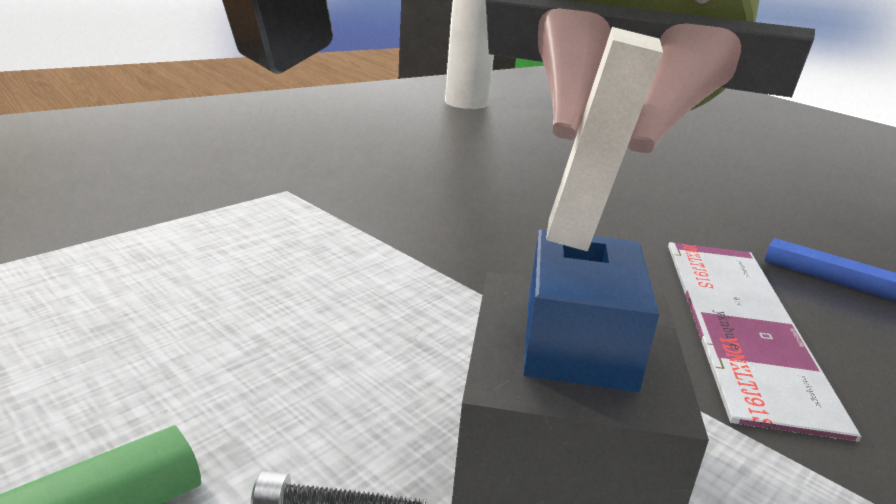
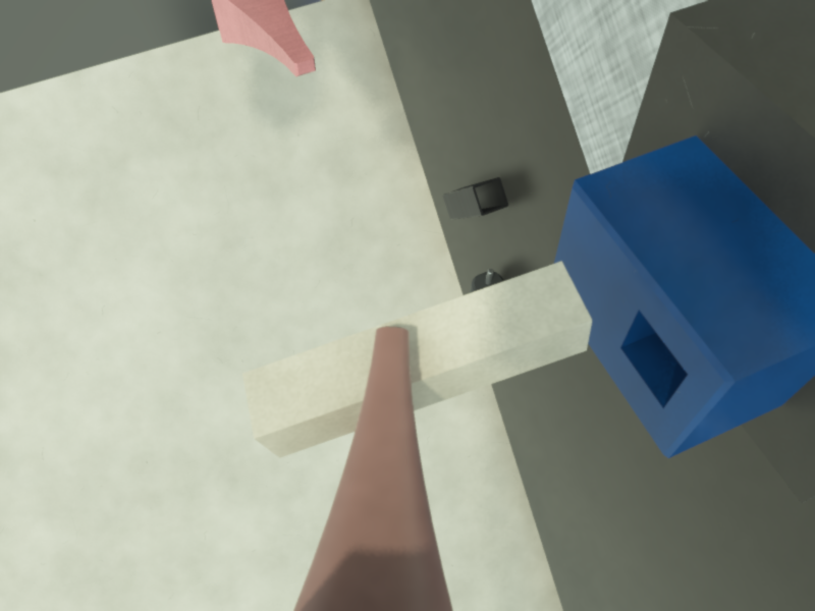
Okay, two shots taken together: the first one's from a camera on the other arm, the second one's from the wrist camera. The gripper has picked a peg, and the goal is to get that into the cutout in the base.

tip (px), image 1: (567, 234)
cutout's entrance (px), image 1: (585, 250)
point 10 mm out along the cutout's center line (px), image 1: (590, 223)
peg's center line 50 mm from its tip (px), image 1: (621, 84)
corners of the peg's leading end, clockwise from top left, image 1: (548, 219), (588, 229), (587, 251), (546, 240)
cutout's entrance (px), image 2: (651, 360)
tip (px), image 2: (574, 306)
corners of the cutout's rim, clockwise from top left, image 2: (638, 309), (688, 374), (663, 408), (620, 347)
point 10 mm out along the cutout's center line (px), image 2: (605, 379)
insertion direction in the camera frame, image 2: [0.92, -0.35, 0.17]
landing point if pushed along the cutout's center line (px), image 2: (623, 287)
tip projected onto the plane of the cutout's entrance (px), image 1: (562, 264)
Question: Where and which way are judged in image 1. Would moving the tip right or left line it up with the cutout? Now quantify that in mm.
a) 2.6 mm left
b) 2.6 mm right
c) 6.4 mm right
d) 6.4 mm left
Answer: c
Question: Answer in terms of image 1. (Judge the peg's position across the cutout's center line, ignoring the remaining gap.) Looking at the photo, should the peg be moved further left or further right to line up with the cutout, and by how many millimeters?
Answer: Further right, 6.4 mm
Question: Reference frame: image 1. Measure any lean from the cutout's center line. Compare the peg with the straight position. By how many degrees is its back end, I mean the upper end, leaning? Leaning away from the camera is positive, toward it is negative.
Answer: -6°
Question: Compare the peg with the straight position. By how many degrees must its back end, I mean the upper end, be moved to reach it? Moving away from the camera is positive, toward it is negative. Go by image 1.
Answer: +6°
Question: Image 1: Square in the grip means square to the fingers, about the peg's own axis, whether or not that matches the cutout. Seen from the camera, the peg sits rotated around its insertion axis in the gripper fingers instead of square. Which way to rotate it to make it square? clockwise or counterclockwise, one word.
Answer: clockwise
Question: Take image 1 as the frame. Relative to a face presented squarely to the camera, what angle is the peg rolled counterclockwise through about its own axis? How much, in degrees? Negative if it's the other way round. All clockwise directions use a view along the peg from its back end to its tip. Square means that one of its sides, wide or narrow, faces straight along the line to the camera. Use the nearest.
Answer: +7
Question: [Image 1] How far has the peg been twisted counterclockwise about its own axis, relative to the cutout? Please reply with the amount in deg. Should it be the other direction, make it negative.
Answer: -2
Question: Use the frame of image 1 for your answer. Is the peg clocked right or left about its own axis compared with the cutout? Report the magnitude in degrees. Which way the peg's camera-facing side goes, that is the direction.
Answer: left, 2°
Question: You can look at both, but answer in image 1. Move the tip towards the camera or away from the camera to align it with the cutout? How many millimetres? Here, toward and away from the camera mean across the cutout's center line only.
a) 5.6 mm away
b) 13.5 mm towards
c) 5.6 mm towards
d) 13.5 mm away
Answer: d
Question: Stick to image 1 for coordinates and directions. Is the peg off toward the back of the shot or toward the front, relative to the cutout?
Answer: Toward the front
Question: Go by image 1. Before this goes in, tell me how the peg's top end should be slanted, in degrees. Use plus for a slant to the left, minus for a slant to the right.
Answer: +9°
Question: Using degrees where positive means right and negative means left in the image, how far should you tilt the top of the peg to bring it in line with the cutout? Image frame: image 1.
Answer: -9°
